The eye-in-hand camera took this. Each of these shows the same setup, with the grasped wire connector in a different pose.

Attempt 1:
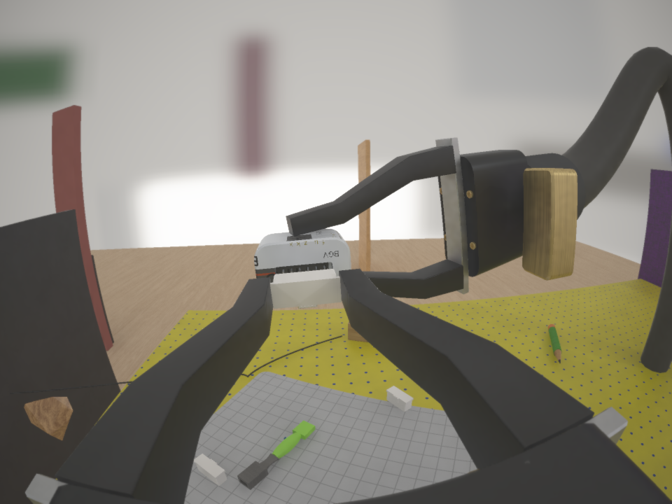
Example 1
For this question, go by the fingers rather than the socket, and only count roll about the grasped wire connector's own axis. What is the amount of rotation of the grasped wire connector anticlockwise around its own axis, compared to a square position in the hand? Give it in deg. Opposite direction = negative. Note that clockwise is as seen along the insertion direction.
0
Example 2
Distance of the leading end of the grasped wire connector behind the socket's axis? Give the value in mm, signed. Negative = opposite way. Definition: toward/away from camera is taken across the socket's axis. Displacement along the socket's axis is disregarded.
0.0
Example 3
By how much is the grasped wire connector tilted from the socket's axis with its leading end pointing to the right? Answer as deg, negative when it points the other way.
0
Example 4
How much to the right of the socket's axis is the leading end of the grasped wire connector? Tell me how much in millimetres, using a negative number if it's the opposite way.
0.0
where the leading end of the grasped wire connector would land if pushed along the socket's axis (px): [304, 275]

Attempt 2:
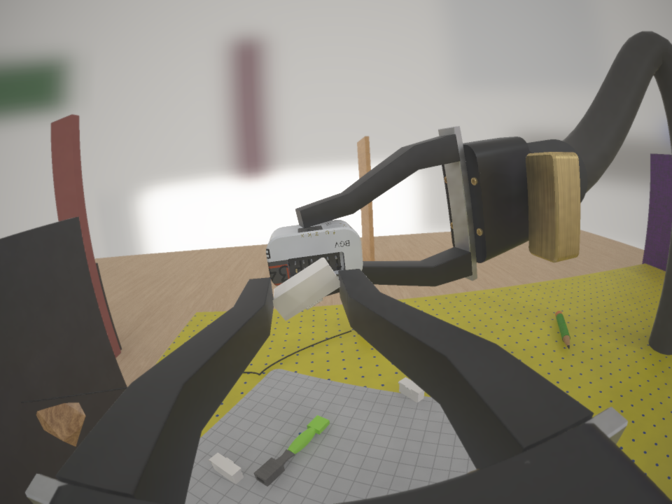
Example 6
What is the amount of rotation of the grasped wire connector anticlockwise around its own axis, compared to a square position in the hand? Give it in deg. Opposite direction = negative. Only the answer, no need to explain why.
28
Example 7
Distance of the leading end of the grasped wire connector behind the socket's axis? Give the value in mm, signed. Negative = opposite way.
2.8
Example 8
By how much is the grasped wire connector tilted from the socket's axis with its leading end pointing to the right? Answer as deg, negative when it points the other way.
-1
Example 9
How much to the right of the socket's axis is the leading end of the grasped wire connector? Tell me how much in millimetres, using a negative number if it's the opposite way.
-7.1
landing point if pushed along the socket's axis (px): [303, 273]
